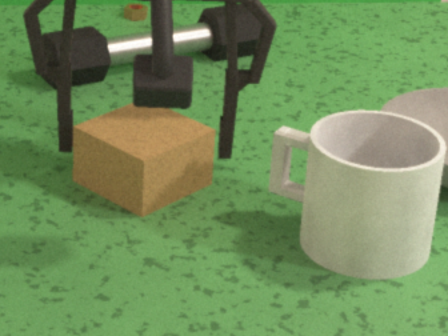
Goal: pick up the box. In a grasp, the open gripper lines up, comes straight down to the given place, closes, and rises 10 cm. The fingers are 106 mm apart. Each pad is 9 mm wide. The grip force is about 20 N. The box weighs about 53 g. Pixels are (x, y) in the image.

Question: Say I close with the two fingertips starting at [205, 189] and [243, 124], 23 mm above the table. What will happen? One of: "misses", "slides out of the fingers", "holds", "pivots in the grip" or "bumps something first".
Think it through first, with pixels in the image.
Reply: Way in: clear.
Between the pads: nothing. They close 3 mm to the side of it.
Answer: misses
